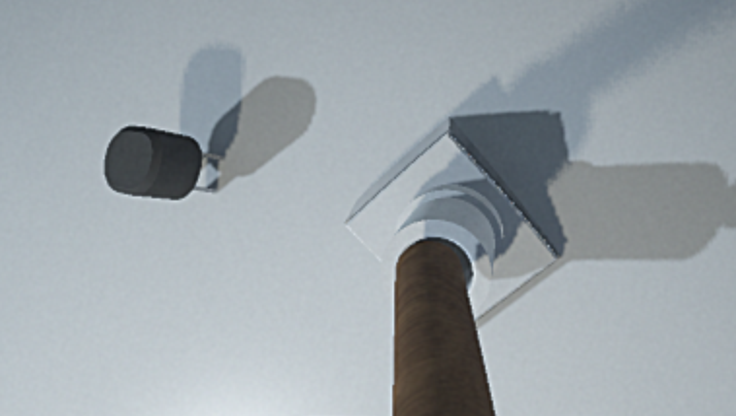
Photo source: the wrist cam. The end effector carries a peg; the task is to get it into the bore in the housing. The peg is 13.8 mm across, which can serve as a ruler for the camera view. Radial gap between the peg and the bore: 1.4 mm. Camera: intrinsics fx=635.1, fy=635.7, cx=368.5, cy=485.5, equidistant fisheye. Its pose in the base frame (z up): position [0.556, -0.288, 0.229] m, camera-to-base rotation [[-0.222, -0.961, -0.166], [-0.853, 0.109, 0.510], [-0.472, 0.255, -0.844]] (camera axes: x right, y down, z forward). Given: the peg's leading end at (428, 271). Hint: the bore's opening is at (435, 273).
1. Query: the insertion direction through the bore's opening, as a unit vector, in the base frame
[0.38, 0.16, -0.91]

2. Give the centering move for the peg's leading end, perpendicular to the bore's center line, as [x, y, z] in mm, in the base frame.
[-2.7, 0.6, -1.0]

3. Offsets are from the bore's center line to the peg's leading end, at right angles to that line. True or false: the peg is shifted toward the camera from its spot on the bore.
True

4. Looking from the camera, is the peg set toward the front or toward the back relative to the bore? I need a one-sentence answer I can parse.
It is set toward the front.

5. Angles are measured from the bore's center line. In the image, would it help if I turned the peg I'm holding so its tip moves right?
Yes

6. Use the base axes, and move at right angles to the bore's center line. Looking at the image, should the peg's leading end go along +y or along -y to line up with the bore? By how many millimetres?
+y, 1 mm

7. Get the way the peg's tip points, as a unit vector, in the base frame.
[0.49, 0.28, -0.82]
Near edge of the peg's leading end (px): (439, 245)
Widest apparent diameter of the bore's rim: 76 px
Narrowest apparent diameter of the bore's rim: 71 px
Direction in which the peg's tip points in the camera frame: [0.04, -0.65, 0.76]
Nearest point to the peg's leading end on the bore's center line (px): (430, 284)
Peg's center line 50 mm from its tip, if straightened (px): (382, 375)
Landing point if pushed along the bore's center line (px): (433, 260)
